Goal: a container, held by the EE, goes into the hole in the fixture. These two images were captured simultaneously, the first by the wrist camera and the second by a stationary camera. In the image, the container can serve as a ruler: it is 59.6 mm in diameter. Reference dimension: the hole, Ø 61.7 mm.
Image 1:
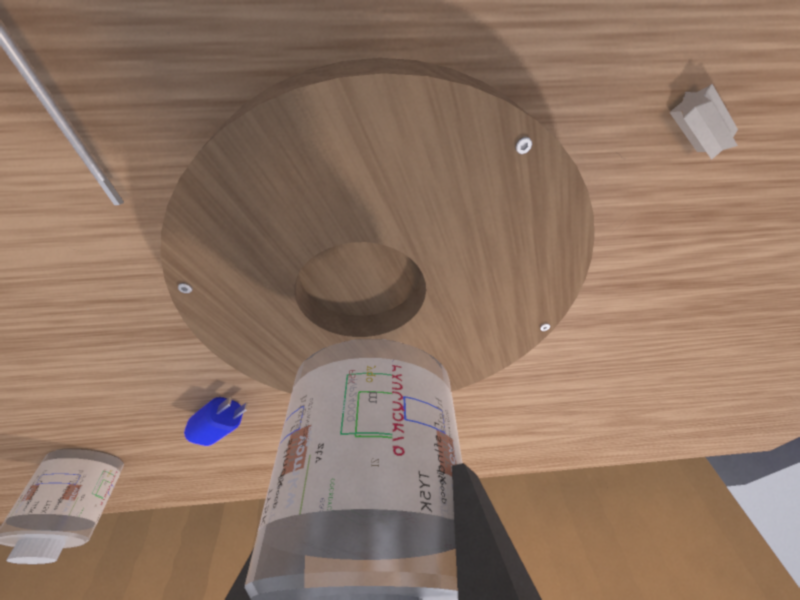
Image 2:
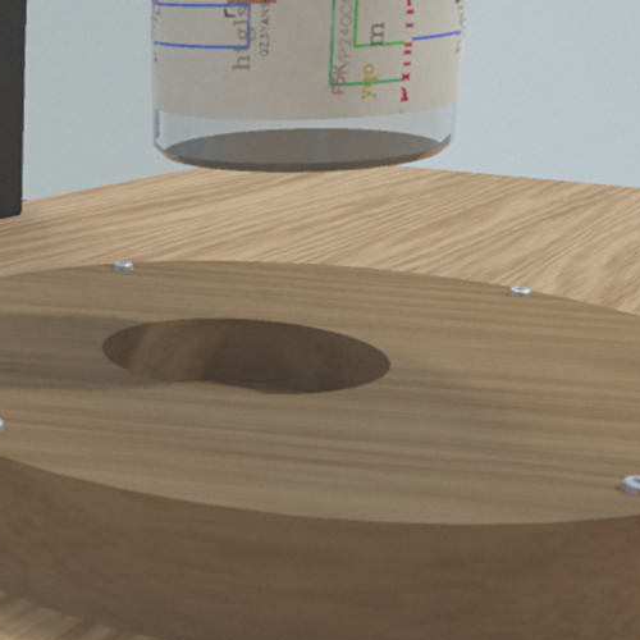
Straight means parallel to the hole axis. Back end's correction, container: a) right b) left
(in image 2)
a
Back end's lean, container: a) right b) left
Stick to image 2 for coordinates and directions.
b
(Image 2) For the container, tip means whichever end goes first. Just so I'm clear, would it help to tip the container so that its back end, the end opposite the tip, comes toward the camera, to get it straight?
No
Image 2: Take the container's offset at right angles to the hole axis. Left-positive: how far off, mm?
-7.8 mm
